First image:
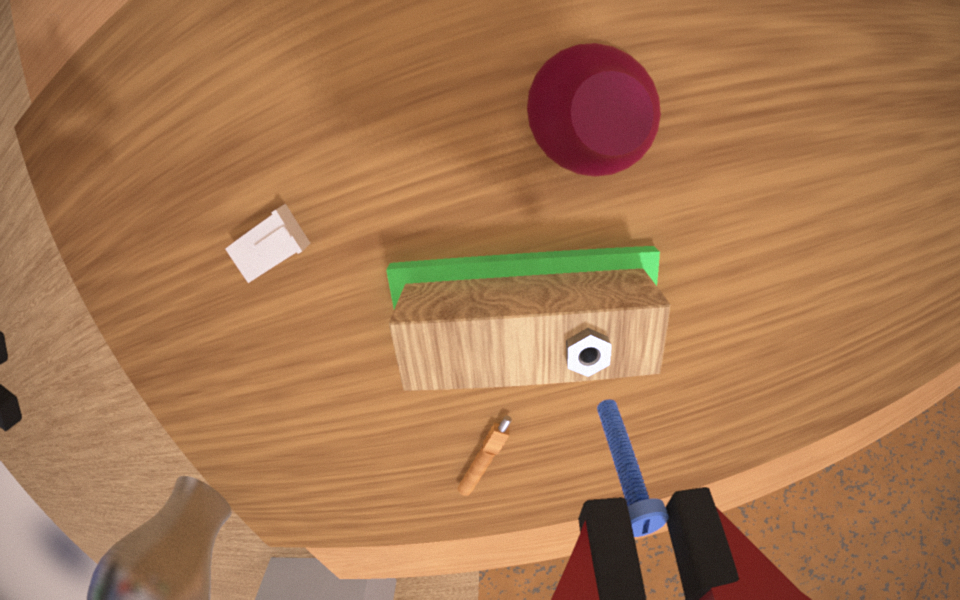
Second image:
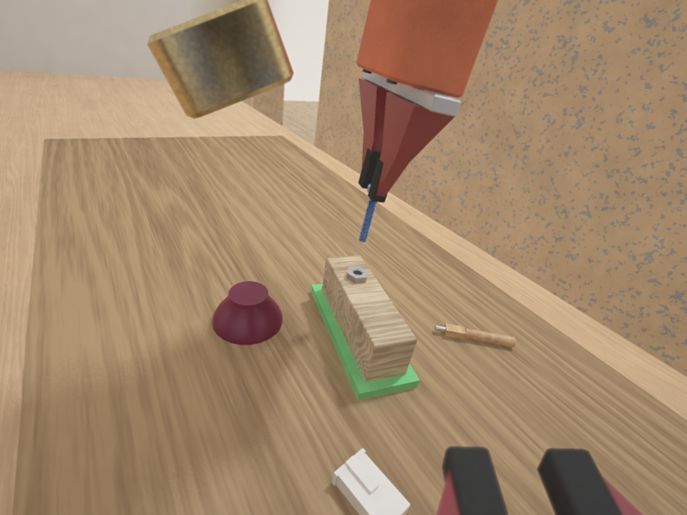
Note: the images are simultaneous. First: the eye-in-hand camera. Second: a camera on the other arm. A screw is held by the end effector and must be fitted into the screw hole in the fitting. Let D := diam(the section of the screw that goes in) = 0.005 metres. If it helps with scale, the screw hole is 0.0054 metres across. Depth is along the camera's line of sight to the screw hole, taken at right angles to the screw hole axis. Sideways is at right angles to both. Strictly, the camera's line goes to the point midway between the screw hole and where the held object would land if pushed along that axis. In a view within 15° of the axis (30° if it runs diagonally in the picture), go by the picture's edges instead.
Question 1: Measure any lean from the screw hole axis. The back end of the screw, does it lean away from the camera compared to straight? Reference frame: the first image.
Yes
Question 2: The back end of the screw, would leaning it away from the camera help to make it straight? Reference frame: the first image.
No
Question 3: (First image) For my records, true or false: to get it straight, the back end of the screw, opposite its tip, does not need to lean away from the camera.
True
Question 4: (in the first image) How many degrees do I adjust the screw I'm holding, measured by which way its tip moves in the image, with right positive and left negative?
2°
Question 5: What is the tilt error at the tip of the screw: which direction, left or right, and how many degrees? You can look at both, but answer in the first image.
Left, 2°
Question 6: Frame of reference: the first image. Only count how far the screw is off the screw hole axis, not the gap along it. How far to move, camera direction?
1 mm away from the camera.
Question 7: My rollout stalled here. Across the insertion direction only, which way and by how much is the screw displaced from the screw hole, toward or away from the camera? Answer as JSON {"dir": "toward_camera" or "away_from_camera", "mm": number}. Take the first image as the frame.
{"dir": "toward_camera", "mm": 1}
